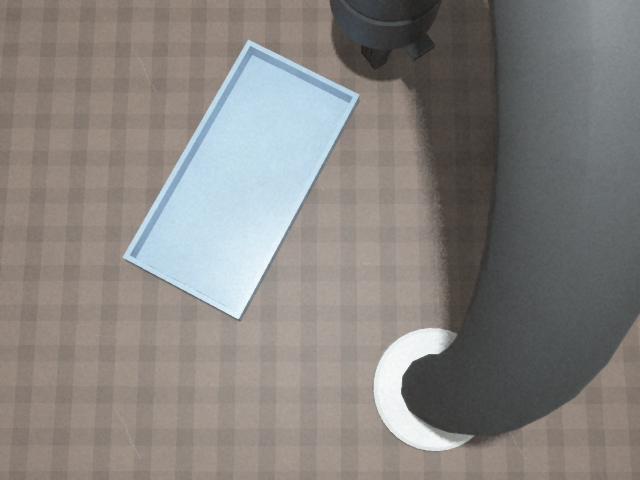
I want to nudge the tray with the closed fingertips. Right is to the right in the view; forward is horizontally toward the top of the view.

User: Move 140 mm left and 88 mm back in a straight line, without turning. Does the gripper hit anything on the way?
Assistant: Yes.
